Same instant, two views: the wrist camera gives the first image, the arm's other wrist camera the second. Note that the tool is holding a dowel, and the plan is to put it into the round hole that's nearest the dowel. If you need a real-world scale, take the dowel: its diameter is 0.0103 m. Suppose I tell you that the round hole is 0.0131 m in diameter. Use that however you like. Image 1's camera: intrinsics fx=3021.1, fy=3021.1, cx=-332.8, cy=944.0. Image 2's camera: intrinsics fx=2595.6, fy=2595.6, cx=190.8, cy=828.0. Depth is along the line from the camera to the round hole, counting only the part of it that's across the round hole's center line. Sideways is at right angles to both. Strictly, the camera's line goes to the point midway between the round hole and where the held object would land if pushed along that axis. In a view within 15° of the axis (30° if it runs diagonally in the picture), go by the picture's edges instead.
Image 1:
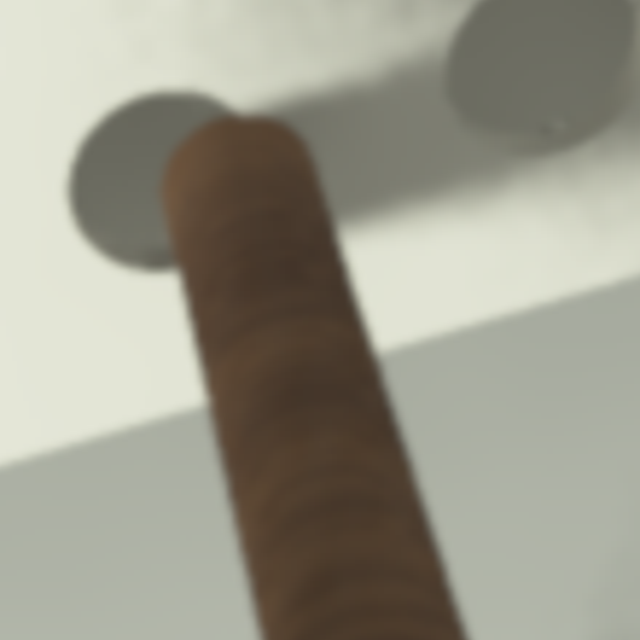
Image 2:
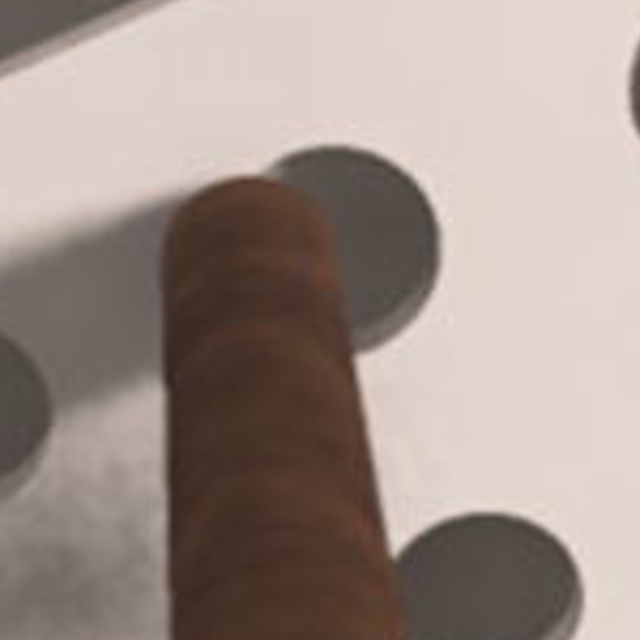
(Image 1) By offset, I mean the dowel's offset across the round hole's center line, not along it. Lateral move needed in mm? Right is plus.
-4 mm
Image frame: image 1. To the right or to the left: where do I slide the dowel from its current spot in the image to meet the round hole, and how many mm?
To the left, 4 mm
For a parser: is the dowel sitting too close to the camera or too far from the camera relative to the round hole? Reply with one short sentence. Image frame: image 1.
It is too far from the camera.
